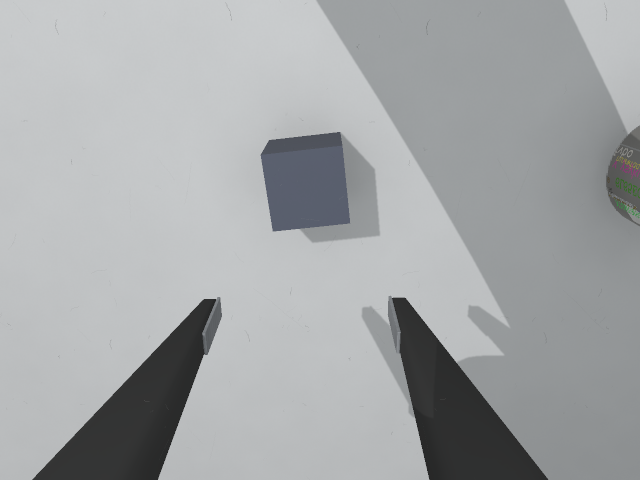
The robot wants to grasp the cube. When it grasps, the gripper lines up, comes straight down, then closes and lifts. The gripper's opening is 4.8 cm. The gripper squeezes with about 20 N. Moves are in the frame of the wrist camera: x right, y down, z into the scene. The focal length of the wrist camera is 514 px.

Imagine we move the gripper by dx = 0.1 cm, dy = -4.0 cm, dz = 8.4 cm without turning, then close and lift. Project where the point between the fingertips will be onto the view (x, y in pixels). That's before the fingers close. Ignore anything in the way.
[311, 192]

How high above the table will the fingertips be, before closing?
1.5 cm

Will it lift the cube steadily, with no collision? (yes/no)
yes
